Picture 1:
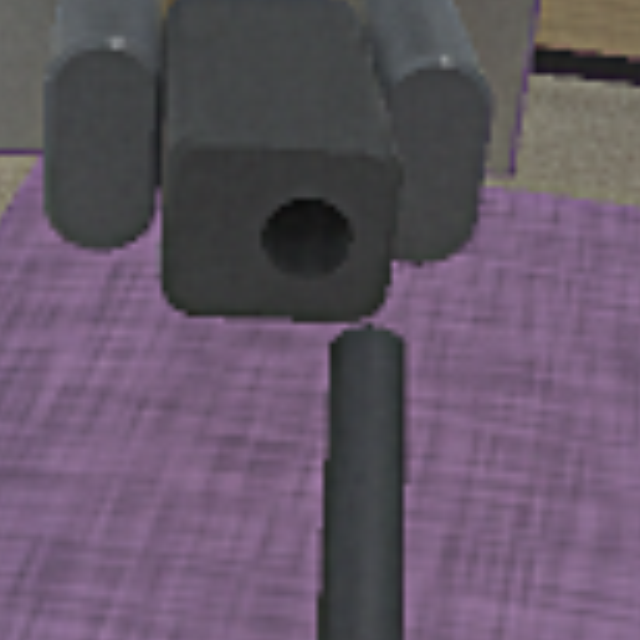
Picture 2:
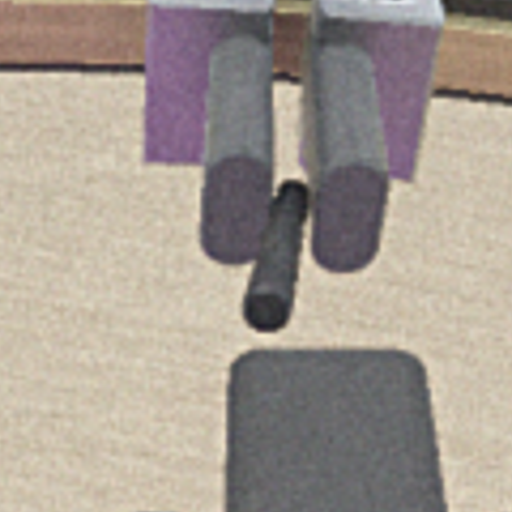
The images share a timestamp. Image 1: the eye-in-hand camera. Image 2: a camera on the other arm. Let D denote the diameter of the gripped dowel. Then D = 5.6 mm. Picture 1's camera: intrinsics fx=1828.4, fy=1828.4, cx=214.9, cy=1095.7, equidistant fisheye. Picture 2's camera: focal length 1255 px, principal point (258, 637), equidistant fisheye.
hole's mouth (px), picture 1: (307, 238)
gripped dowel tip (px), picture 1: (368, 343)
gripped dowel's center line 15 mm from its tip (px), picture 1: (363, 506)
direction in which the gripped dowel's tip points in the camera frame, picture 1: [0.06, -0.95, 0.30]
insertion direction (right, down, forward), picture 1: [-0.02, -0.79, 0.61]
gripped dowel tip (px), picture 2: (266, 310)
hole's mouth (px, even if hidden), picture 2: (302, 413)
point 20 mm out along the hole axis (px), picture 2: (298, 294)
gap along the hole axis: 17.3 mm
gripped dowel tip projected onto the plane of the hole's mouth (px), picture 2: (267, 415)
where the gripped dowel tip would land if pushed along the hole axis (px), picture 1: (349, 244)

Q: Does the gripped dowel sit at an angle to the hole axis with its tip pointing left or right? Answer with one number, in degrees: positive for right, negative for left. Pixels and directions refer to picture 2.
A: -3

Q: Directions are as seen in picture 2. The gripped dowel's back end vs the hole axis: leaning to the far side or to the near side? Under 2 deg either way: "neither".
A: far side

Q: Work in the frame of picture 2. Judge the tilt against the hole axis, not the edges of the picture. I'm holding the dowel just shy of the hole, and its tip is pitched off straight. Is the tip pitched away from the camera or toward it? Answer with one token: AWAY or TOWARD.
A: TOWARD

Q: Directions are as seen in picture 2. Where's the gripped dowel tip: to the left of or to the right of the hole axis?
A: left

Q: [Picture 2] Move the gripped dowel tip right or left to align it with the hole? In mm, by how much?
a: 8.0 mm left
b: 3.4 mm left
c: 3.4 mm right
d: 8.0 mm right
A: c
